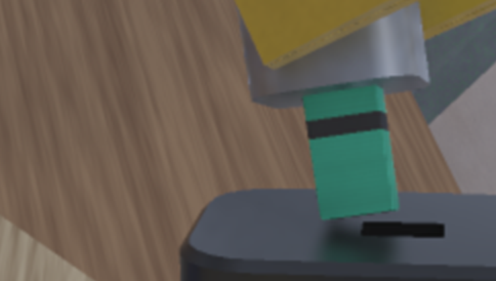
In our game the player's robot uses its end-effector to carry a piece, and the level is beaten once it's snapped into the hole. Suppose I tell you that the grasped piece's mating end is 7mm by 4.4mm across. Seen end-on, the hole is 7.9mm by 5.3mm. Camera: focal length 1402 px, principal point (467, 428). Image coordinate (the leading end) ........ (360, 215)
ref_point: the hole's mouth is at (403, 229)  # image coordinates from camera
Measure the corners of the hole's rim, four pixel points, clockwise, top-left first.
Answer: (362, 220), (444, 223), (445, 238), (360, 235)
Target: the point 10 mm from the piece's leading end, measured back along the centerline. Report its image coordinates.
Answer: (345, 107)
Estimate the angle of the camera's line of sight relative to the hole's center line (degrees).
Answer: 75 degrees
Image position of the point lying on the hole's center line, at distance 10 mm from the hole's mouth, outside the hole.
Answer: (405, 123)
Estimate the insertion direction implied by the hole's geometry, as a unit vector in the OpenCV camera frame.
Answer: [-0.04, 0.92, 0.40]
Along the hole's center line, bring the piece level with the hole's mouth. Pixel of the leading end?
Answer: (360, 228)
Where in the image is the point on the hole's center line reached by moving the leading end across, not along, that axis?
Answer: (403, 216)
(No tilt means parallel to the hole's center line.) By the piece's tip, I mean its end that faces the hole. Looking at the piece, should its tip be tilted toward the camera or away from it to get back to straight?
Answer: away
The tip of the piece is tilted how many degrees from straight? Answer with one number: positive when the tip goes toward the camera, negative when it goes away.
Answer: +16°
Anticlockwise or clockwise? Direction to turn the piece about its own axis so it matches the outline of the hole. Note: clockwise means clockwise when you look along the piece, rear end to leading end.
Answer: anticlockwise
